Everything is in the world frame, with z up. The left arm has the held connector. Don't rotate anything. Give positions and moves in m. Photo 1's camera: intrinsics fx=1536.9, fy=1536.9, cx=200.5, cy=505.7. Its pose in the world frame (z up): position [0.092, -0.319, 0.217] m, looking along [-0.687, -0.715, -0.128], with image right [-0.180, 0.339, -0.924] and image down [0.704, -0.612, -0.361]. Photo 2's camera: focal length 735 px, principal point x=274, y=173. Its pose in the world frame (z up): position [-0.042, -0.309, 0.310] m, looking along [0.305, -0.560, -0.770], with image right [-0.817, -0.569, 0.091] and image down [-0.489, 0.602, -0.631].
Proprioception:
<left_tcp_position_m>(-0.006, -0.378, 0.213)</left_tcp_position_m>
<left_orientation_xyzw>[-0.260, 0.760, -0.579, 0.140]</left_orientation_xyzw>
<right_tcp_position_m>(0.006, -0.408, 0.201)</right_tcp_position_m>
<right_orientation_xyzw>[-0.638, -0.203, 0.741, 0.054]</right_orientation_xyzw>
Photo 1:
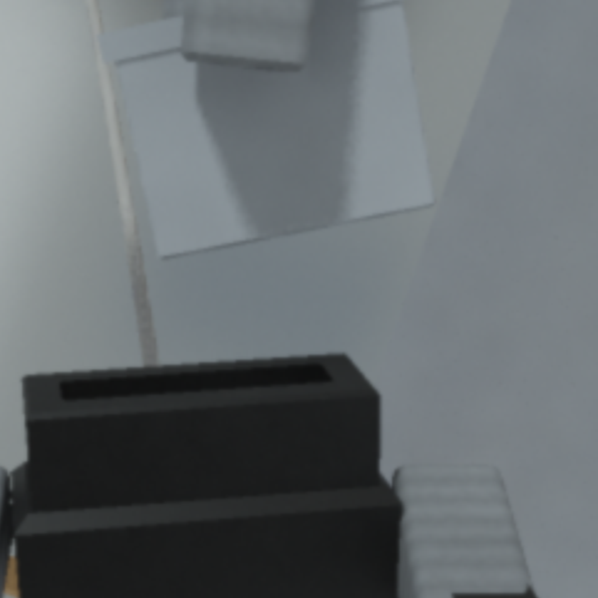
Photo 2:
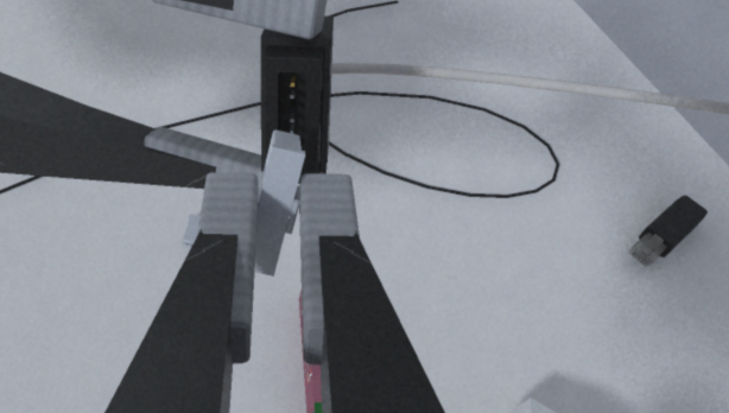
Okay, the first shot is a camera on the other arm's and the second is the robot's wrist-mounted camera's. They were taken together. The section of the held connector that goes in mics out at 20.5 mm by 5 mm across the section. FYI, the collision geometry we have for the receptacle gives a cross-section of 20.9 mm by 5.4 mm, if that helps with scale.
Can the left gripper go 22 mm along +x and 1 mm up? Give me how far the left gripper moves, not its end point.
(0.022, 0.000, 0.001)

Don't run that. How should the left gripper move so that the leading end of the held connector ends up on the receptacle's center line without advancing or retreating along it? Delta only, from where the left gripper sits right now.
(0.000, -0.003, 0.007)
